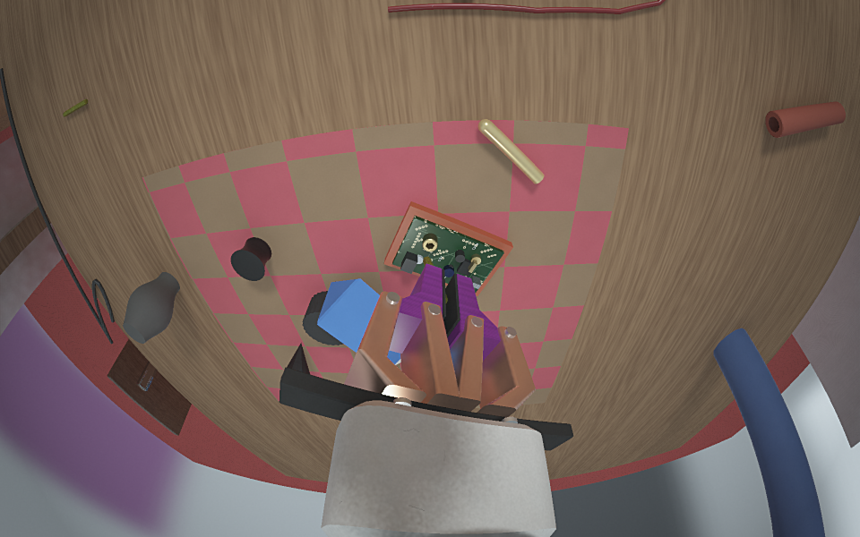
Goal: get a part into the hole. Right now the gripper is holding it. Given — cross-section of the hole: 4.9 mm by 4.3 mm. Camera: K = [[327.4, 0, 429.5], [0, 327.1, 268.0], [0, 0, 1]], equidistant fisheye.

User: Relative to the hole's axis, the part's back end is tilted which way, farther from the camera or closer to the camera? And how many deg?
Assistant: Hard to tell from this view: somewhere between 35.0 deg closer and 3.0 deg closer. I'd look again from closer, or from another side.

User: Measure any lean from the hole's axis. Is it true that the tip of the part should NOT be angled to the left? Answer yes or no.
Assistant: yes

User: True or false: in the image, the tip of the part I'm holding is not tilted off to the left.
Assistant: False

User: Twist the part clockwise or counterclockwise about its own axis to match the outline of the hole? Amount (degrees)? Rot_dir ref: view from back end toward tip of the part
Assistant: Hard to tell from this view: somewhere between 27.0 deg clockwise and 9.0 deg counterclockwise. A closer look or another angle would help.
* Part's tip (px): (426, 259)
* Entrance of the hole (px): (430, 245)
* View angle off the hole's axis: 35.2 deg
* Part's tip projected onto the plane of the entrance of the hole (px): (427, 248)
